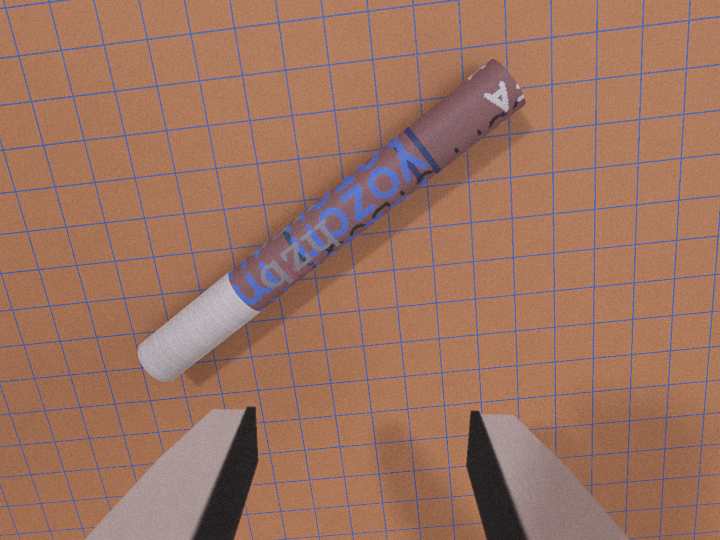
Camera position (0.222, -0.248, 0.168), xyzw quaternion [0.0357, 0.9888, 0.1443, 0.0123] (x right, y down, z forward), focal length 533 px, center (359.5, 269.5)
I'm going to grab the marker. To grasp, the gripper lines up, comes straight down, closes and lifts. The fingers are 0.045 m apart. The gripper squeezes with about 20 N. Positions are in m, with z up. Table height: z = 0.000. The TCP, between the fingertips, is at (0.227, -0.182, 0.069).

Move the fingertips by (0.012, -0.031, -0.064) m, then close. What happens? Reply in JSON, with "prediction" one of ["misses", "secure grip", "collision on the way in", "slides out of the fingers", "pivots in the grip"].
{"prediction": "secure grip"}

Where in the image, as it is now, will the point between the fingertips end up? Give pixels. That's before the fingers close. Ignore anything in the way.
(318, 233)
